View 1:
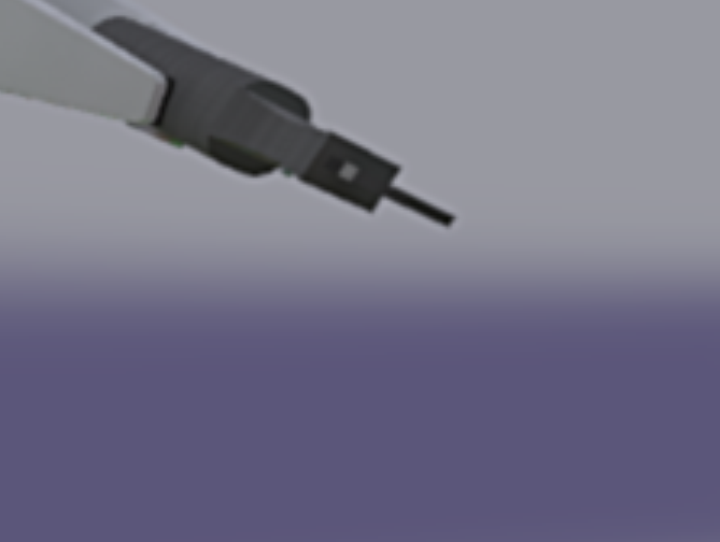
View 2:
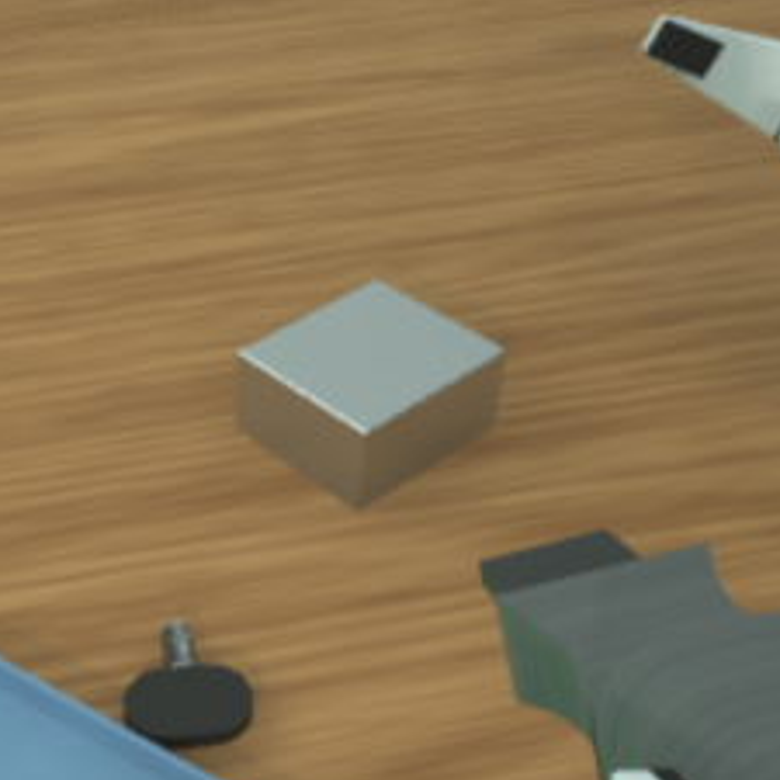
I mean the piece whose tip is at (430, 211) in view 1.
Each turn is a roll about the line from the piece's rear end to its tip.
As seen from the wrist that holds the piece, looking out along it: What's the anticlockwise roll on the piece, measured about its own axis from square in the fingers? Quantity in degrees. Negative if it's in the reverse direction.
16
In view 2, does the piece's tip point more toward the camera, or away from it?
Away
